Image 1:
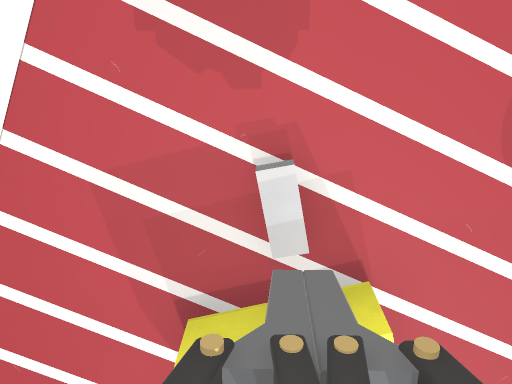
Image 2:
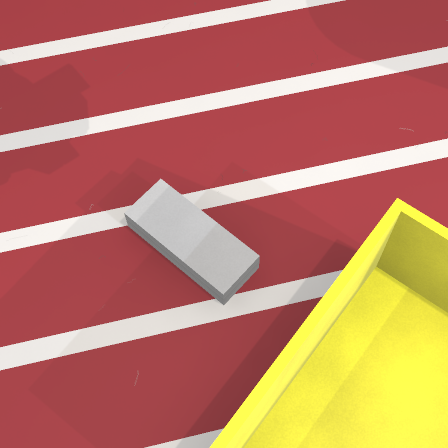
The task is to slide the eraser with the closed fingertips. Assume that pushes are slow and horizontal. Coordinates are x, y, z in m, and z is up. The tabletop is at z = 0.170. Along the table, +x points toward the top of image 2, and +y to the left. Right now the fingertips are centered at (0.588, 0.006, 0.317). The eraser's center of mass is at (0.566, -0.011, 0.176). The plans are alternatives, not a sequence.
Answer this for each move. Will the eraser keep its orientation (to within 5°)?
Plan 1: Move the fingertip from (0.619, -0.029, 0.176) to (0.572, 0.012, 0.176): No
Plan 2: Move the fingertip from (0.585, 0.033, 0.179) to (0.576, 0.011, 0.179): Yes
